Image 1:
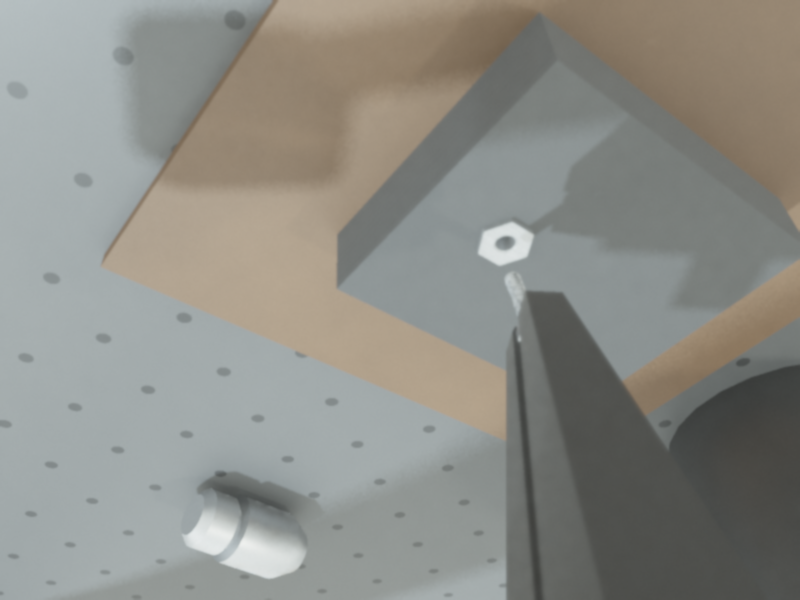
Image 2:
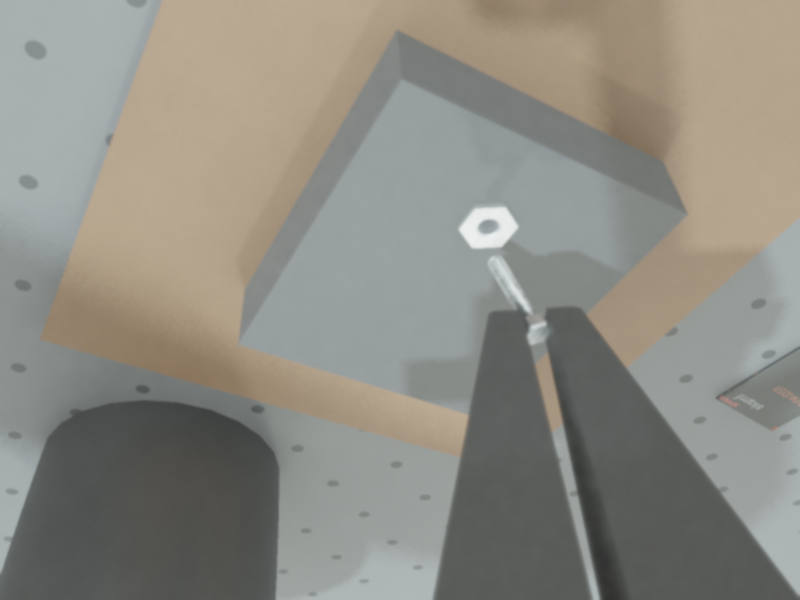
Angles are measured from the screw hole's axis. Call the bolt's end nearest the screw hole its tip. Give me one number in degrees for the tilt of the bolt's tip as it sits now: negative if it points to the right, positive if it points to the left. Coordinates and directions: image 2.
+14°
